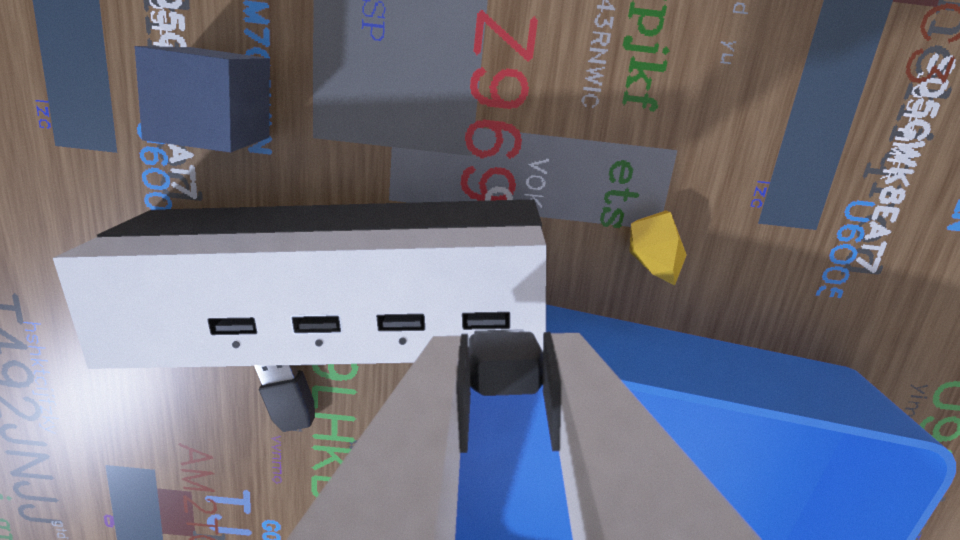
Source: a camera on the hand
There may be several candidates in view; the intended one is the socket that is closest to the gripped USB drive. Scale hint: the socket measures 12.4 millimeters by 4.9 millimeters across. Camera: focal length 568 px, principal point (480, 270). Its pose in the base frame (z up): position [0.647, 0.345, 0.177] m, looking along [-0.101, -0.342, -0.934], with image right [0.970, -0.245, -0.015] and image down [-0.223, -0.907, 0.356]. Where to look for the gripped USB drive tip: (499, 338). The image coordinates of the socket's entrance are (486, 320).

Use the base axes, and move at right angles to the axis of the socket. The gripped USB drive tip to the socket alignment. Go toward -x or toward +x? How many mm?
-x, 3.0 mm

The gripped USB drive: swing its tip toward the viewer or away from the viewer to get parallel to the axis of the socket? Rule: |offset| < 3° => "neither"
toward

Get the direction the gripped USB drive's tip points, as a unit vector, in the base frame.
[-0.10, -0.24, -0.97]

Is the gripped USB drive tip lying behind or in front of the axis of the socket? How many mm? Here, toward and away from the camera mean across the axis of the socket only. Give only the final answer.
behind, 0.2 mm

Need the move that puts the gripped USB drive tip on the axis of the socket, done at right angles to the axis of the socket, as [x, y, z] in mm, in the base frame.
[-3.0, 0.9, 0.0]

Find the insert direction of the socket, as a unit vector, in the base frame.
[0.00, 0.00, -1.00]

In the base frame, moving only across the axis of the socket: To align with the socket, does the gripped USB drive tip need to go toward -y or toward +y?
+y

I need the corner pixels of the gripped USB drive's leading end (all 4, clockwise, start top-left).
(473, 330), (523, 328), (524, 347), (474, 348)

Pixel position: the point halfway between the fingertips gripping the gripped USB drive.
(506, 363)

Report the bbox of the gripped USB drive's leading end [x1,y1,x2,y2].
[473, 328, 524, 348]

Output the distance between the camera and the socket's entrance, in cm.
14.6 cm

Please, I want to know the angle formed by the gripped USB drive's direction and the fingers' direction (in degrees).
15°

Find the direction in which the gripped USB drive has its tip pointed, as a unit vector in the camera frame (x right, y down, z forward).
[-0.02, -0.11, 0.99]

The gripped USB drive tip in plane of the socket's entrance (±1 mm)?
no

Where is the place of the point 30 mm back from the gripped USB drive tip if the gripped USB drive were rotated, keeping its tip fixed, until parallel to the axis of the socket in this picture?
(501, 412)

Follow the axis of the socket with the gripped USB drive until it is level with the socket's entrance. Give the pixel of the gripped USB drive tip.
(498, 321)
